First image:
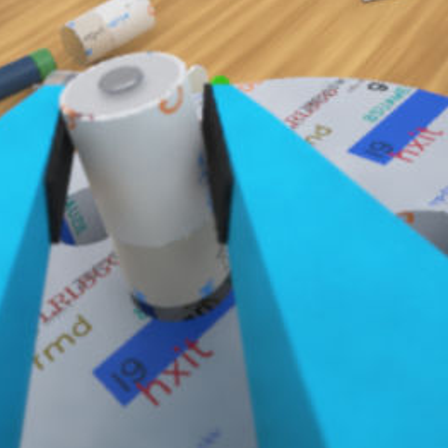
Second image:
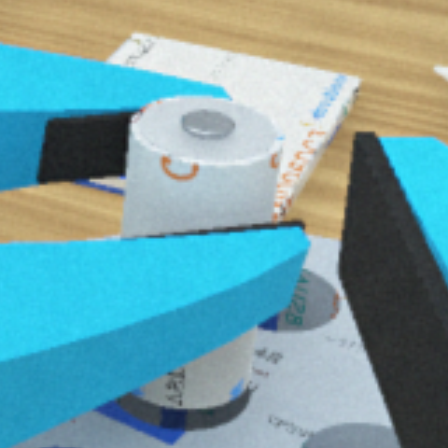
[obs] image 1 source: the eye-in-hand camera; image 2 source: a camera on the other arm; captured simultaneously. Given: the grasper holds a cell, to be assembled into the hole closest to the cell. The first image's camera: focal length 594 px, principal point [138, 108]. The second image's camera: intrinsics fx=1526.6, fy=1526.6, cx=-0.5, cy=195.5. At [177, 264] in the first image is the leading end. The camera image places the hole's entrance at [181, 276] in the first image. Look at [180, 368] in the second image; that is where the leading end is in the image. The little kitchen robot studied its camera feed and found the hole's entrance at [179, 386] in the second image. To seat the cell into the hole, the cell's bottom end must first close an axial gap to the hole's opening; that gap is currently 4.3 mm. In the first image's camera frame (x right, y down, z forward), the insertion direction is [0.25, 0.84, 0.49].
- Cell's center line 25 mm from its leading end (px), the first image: [152, 181]
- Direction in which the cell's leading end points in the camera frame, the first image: [0.25, 0.84, 0.48]
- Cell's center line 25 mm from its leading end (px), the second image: [193, 253]
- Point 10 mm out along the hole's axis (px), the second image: [183, 342]
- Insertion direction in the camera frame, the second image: [-0.02, 0.87, 0.49]
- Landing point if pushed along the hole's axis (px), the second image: [178, 386]
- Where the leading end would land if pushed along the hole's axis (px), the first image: [181, 276]
